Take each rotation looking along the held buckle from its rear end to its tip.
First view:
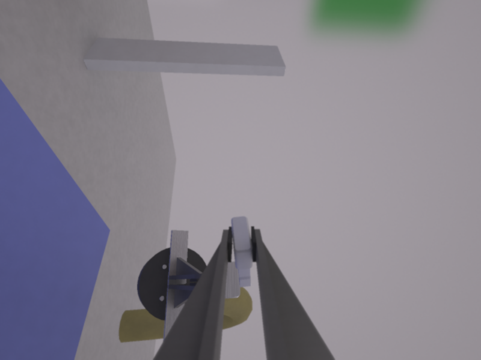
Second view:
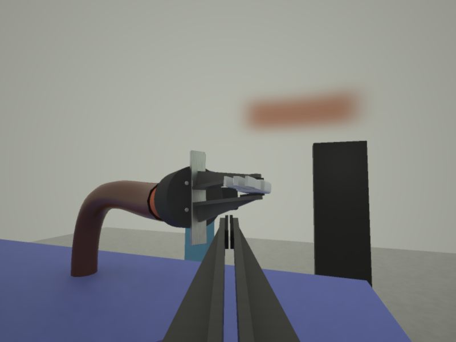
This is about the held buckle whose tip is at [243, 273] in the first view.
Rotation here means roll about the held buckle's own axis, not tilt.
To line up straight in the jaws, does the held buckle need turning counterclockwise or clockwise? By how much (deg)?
clockwise, 5.1 degrees

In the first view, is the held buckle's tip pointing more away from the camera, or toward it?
away

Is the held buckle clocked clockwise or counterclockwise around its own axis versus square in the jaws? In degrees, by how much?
counterclockwise, 5.1 degrees
